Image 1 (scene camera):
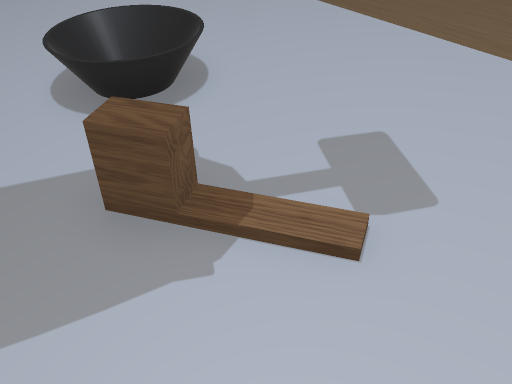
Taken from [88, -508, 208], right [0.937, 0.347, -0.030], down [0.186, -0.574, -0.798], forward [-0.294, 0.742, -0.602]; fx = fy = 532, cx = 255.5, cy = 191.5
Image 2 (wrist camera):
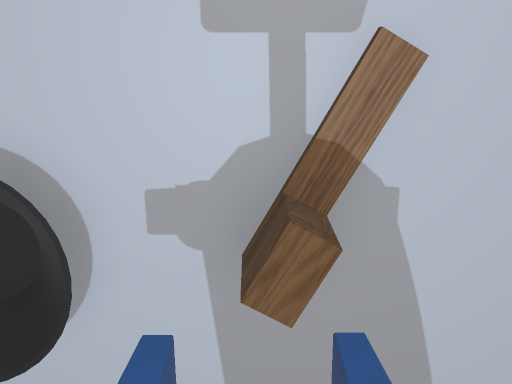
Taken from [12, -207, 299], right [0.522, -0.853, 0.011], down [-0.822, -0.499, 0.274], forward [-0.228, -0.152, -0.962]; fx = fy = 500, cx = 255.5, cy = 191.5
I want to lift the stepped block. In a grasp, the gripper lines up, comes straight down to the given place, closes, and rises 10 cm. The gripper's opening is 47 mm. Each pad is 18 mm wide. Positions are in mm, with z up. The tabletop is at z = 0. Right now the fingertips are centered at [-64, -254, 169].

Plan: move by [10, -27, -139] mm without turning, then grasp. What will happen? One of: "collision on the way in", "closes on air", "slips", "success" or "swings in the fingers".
success

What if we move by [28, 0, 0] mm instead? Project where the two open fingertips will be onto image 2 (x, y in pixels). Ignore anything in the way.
[223, 287] and [387, 285]

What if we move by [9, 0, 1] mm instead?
[189, 340] and [350, 338]

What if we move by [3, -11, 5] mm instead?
[211, 379] and [372, 377]

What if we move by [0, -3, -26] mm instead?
[194, 321] and [328, 319]
